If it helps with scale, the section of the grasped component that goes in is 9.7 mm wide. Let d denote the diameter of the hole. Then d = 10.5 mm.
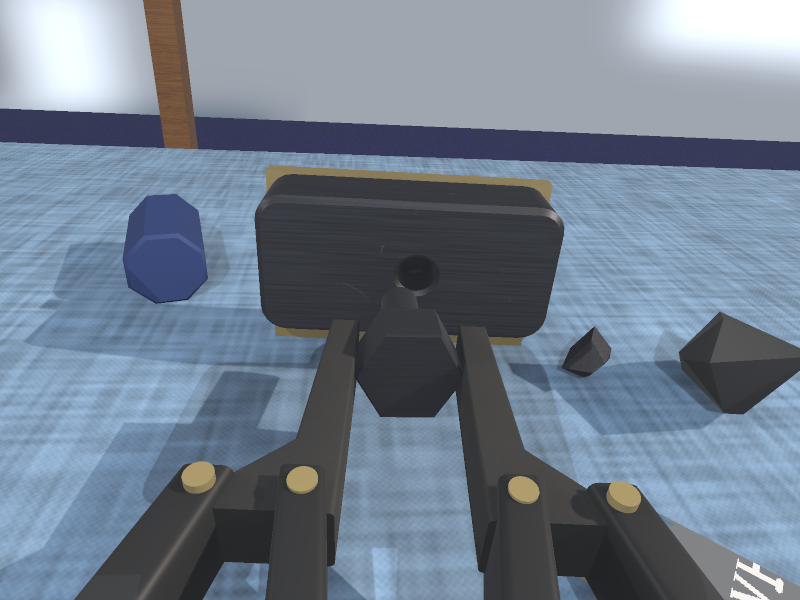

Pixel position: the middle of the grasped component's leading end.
[399, 303]
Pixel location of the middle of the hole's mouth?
[416, 276]
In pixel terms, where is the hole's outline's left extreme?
[397, 277]
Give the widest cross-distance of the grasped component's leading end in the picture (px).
36
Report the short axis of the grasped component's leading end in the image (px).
32
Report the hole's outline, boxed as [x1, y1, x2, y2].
[397, 258, 435, 292]
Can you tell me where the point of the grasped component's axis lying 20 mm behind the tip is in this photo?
[404, 338]
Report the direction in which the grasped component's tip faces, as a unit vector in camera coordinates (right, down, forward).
[-0.06, -0.39, 0.92]
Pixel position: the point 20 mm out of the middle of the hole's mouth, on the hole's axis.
[420, 312]
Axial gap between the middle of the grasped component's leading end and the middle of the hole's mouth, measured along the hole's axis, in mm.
6 mm
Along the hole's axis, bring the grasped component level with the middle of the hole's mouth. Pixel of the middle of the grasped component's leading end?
[398, 292]
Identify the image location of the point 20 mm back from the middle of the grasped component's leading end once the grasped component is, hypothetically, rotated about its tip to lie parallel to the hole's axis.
[400, 345]
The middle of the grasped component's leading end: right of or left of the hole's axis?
left
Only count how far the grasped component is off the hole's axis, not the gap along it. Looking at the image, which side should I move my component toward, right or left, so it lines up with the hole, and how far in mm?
Right, 5 mm
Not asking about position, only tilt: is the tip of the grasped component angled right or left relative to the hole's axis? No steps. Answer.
left
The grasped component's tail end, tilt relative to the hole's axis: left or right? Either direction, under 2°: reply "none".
right
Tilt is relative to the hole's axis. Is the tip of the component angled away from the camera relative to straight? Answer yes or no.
yes
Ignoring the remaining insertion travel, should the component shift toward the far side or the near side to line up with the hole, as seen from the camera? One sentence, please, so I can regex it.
It should shift toward the near side.
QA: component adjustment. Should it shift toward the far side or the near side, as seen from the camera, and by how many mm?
Near side, 5 mm
